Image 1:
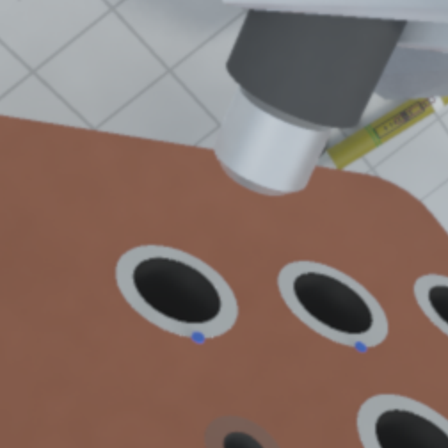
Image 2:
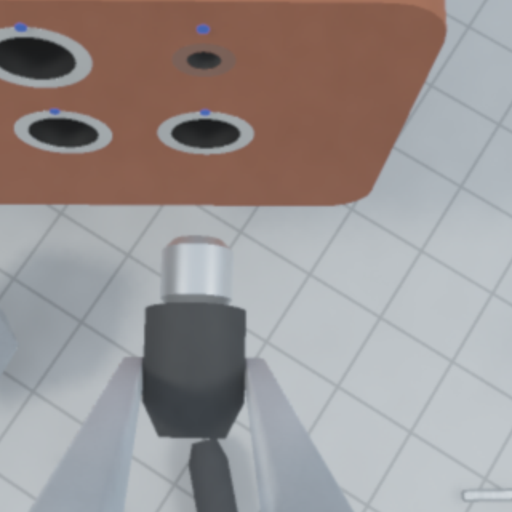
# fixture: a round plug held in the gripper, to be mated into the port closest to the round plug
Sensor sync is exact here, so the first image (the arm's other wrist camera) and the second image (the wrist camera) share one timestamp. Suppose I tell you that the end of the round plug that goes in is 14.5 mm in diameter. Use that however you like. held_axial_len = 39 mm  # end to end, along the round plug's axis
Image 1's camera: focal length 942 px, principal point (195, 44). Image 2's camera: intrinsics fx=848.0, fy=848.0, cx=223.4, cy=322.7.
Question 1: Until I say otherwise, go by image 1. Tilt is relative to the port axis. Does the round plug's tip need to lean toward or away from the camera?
It needs to lean away from the camera.
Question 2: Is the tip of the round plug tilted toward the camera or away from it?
toward
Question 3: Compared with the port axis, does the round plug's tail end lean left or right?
left
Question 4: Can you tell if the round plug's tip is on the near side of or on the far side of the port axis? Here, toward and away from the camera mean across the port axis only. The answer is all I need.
near side
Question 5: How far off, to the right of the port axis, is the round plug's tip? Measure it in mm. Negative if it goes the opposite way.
+2.8
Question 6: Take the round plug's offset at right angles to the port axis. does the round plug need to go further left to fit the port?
yes
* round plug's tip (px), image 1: (254, 175)
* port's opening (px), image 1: (177, 289)
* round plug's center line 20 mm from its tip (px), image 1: (309, 53)
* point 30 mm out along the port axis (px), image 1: (253, 131)
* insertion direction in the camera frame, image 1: [-0.37, 0.85, 0.37]
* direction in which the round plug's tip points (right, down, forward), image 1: [-0.36, 0.88, 0.29]
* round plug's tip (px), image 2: (197, 241)
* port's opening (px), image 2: (205, 134)
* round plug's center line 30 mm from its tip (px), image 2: (193, 391)
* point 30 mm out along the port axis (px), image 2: (204, 271)
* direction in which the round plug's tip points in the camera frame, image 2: [0.02, -0.99, 0.14]
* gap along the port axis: 24.6 mm
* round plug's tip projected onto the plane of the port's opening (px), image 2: (199, 127)
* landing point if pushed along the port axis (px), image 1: (190, 303)
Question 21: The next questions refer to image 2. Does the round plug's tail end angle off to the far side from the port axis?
yes
